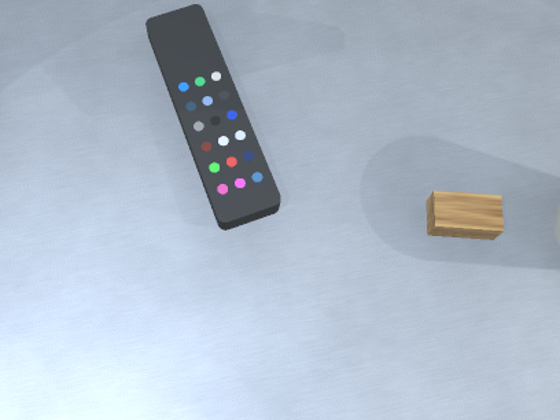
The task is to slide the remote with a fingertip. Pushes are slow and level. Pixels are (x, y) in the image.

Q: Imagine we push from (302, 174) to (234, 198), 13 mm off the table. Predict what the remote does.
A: It slides, and turns clockwise by about 20° (seen from above).
